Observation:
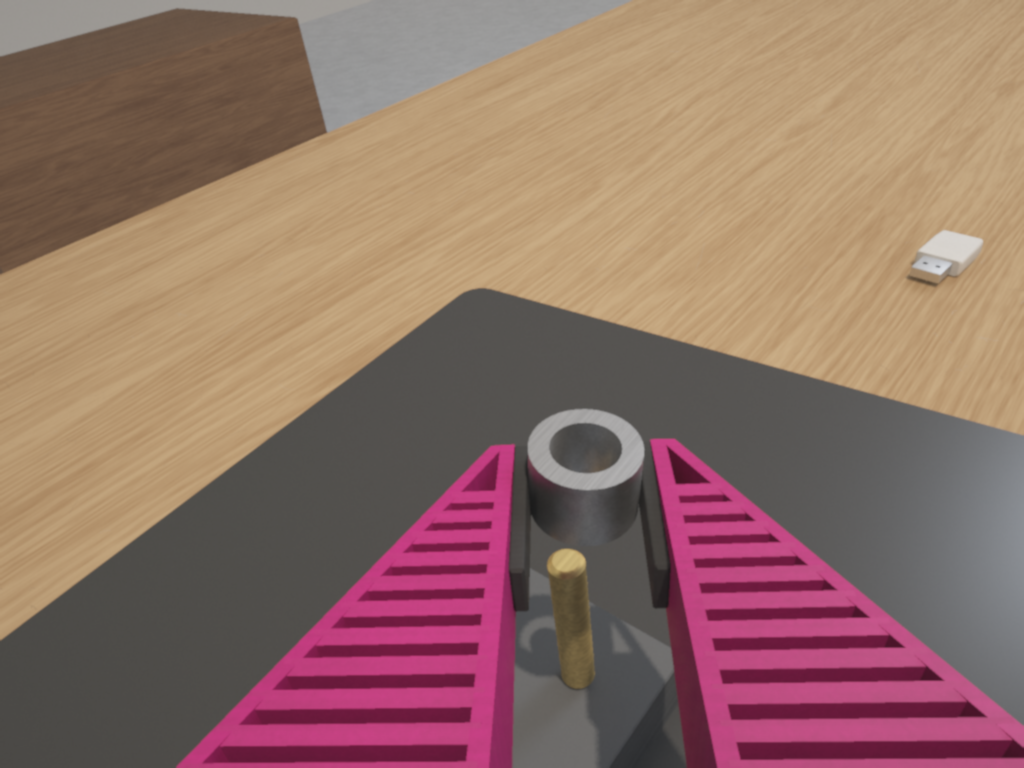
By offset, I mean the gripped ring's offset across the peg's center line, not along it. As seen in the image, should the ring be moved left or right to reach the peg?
Left
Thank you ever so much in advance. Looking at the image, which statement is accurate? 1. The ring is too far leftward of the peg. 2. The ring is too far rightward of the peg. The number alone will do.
2
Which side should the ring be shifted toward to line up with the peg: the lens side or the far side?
the far side
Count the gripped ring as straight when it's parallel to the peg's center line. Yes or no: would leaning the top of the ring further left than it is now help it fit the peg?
yes
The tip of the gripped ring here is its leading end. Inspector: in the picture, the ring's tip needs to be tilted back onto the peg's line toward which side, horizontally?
Right
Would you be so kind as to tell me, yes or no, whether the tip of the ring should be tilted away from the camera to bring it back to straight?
No
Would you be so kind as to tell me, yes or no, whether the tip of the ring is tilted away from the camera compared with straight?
Yes
